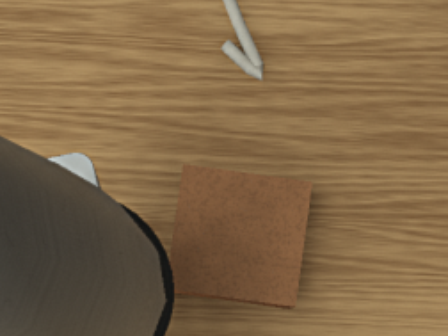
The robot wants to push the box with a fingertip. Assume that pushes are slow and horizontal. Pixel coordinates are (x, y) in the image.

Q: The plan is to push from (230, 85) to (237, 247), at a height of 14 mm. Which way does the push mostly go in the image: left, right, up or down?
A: down

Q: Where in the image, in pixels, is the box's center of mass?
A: (237, 237)

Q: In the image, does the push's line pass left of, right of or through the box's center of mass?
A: Through it

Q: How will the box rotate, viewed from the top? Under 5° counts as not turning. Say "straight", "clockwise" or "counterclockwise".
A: straight
